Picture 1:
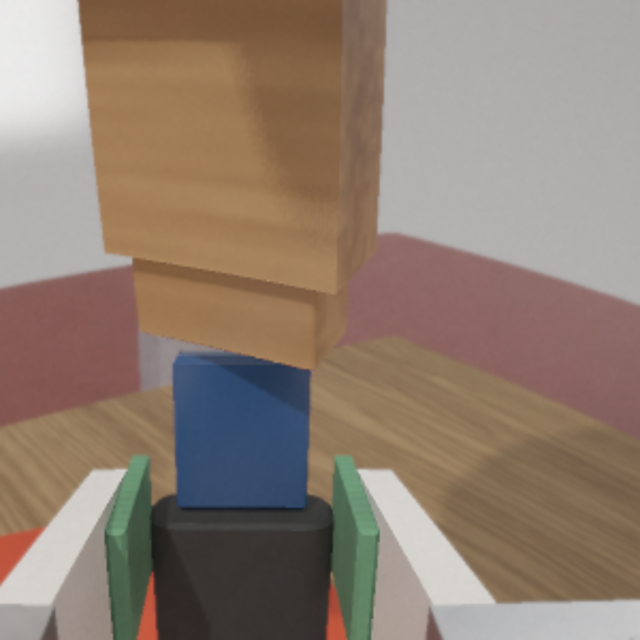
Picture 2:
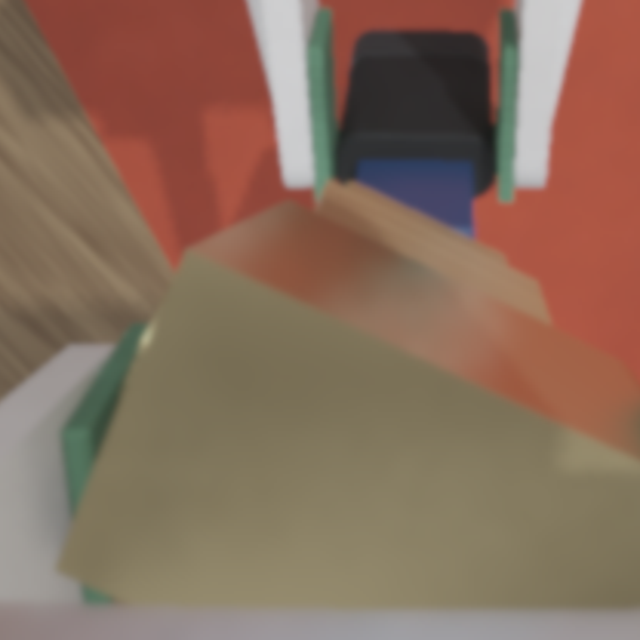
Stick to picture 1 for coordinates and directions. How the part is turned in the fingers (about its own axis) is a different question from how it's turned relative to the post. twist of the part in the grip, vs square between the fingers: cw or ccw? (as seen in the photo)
cw
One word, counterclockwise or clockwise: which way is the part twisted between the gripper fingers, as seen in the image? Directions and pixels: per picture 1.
clockwise
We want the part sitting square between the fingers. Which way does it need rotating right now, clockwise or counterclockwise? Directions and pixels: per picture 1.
It needs rotating counterclockwise, by 26°.
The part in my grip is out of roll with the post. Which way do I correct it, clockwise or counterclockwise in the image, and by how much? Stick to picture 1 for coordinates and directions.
Counterclockwise, by 26°.
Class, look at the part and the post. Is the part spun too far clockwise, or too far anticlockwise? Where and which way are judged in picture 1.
clockwise
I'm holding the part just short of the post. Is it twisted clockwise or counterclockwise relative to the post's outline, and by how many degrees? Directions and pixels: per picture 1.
Clockwise, 26 degrees.
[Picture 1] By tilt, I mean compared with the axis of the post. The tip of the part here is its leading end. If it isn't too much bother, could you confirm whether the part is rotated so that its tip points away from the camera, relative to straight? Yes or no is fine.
Yes
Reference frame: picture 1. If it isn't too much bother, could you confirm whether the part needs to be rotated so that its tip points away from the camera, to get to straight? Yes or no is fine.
No
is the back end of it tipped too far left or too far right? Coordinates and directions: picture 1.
left
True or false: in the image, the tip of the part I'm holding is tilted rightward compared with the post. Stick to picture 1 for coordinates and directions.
True
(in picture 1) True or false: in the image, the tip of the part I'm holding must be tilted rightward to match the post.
False
